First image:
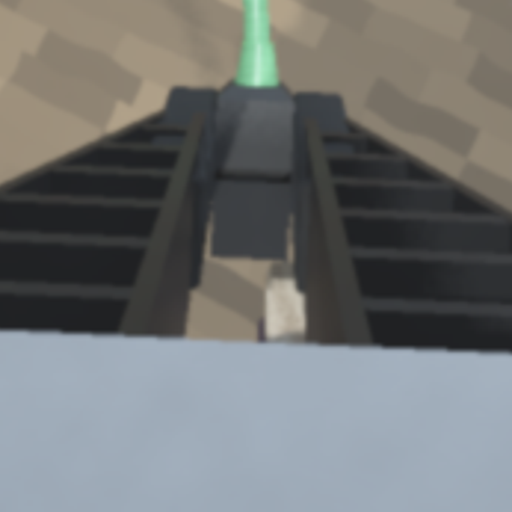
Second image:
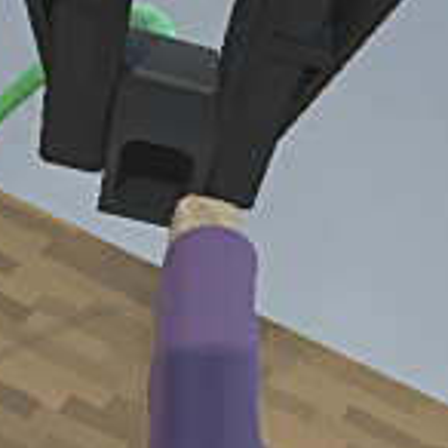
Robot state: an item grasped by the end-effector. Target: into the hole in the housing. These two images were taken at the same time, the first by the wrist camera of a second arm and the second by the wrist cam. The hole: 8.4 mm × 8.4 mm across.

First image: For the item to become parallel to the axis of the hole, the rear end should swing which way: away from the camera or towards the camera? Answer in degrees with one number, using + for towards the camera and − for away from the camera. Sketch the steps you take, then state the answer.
Tip at (290, 270)
10 mm back along its center line: (290, 337)
If it were straight, that would be at (287, 340)
The difference has a component of 3.1 px away from the camera
At about 2.59 px/mm, that's 3.1 / 2.59 = 1.2 mm
Its rear end leans asin(1.2 / 10) = 7° that way, so its tip points towards the camera
So: 7

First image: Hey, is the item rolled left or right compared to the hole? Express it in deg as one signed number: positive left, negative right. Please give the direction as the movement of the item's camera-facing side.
-1

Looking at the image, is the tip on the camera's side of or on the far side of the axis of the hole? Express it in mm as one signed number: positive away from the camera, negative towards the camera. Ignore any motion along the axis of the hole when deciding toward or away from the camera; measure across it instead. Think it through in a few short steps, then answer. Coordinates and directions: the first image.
The first image: tip at (290, 270), hole at (249, 247)
The second image: tip at (204, 219), hole at (153, 179)
Let g be the gap along the axis, d the offset away from the first image's camera, and s the offset to the right in the first image
s ≈ 6.2 mm
In the first image it looks 2.8 mm out along the axis: 0.96 g - 0.27 d + 0.01 s = 2.8
In the second image it looks 3.3 mm out along the axis: 0.52 g + 0.85 d + 0.07 s = 3.3
Solving: g = 3.2 mm, d = 1.4 mm
So: 1.4

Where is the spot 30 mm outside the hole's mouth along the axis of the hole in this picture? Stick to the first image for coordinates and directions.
(239, 463)

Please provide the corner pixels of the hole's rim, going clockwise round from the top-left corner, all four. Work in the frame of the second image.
(123, 135), (199, 154), (181, 220), (110, 203)

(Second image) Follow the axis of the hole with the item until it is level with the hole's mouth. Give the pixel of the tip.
(205, 202)

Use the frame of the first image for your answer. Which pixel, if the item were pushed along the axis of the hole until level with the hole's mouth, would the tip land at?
(291, 247)

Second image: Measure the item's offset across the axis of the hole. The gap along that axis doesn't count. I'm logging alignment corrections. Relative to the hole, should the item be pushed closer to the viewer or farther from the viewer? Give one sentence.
It should be pushed closer to the viewer.

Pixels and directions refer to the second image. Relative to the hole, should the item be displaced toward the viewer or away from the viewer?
Toward the viewer
